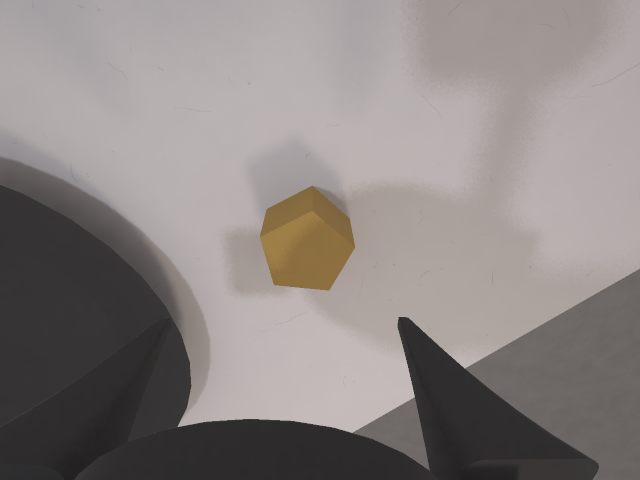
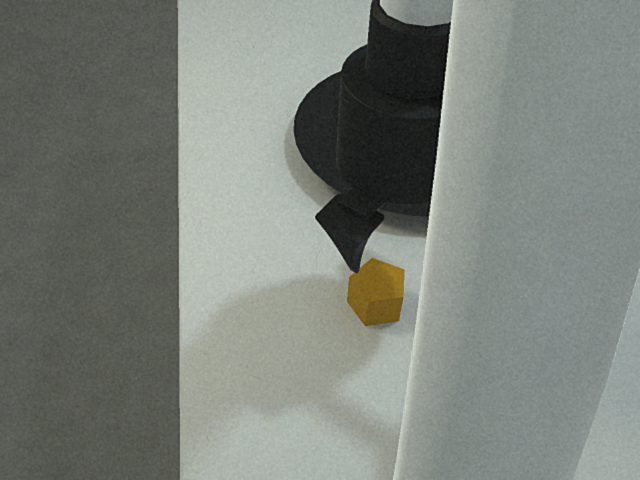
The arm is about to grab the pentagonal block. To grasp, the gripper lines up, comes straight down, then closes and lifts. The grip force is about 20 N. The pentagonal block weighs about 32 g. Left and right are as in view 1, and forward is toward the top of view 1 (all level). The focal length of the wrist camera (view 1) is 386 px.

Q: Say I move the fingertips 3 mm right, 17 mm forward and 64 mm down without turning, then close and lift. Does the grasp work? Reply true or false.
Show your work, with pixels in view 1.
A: Open fingertips: (214, 205) and (382, 205)
Their height above the table: 8 mm
Way in: clear.
The fingers overlap it by 21 mm from their tips.
They meet a corner or a slope.
That's too steep for friction to hold.
Answer: false

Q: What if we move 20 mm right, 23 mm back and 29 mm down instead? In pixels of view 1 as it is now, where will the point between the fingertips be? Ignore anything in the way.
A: (335, 317)

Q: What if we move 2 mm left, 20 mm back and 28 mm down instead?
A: (286, 313)

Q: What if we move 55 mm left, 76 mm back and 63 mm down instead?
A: (204, 349)
